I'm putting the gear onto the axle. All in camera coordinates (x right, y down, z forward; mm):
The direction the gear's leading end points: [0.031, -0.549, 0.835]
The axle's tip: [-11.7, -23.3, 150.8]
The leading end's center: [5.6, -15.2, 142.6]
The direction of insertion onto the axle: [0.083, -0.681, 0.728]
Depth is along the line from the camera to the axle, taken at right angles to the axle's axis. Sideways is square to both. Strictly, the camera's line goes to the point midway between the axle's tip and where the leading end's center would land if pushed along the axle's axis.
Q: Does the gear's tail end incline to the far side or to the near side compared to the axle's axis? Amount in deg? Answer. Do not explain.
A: near side, 10.1°
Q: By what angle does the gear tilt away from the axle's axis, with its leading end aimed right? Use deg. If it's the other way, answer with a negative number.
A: -1.4
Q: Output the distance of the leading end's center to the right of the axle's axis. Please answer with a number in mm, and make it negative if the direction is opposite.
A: 18
